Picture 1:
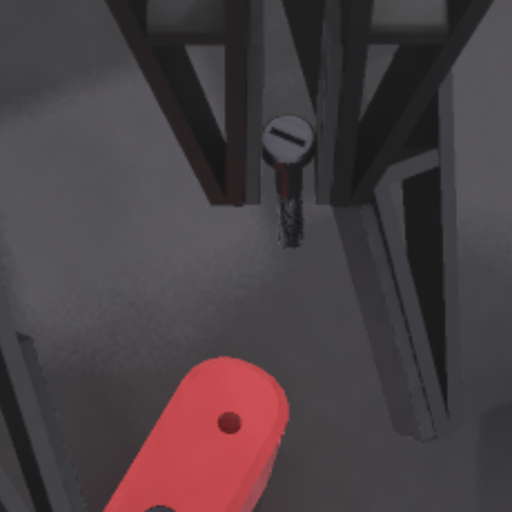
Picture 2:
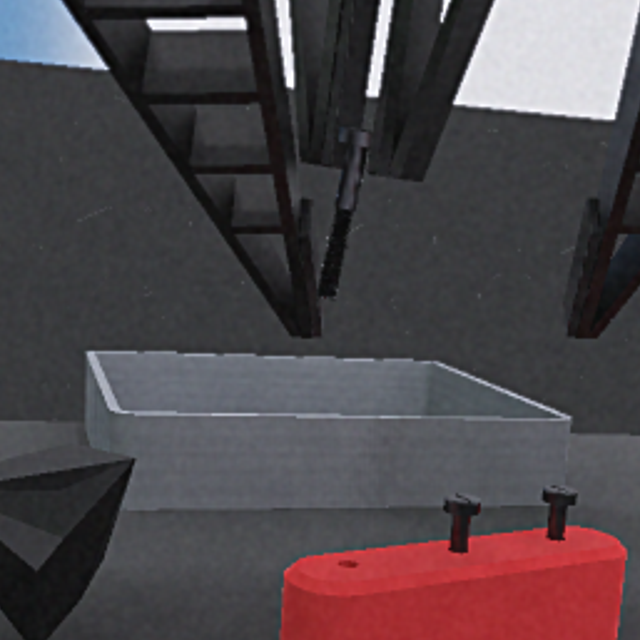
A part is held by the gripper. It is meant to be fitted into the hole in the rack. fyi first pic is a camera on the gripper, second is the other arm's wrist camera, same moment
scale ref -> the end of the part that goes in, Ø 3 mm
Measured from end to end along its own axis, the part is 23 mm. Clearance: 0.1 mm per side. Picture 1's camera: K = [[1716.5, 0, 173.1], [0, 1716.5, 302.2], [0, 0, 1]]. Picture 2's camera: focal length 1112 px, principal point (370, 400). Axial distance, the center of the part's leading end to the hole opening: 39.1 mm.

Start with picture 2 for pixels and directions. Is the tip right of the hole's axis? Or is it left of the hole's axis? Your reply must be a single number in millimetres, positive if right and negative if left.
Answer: -6

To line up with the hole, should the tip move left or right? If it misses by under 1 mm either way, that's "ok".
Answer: Right

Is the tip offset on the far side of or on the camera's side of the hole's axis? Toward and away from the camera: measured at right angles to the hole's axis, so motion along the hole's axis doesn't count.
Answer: Camera's side

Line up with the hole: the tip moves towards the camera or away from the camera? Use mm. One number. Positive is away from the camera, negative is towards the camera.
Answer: +4

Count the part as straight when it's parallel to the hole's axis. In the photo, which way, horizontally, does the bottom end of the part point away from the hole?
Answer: Left

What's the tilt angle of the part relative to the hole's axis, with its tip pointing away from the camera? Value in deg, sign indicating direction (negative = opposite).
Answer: +1.9

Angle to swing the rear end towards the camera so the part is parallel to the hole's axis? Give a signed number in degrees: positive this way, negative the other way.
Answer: -1.9
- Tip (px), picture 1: (290, 238)
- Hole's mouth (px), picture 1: (229, 422)
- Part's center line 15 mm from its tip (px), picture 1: (288, 175)
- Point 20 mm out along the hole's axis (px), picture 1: (245, 358)
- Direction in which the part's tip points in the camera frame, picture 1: [0.07, 0.41, 0.91]
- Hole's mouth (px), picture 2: (348, 564)
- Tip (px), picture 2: (325, 297)
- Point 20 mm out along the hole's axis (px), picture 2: (357, 430)
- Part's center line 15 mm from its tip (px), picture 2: (348, 189)
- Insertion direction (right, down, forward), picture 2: [-0.07, 0.98, 0.16]
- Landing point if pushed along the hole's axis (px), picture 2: (308, 569)
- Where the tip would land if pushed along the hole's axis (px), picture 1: (252, 381)

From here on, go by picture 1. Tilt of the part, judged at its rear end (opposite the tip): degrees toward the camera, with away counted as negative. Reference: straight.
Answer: 4.6°

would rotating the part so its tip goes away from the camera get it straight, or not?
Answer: no
